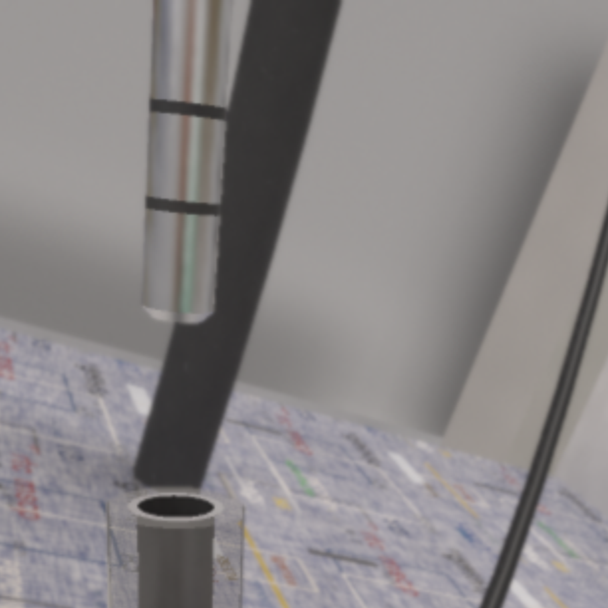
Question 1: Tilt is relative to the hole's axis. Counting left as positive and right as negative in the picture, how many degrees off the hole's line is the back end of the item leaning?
-3°
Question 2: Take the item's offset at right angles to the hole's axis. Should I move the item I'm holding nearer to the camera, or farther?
I should move it nearer.
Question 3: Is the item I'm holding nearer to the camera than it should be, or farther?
It's farther than it should be.
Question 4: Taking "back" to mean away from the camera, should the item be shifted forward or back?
forward
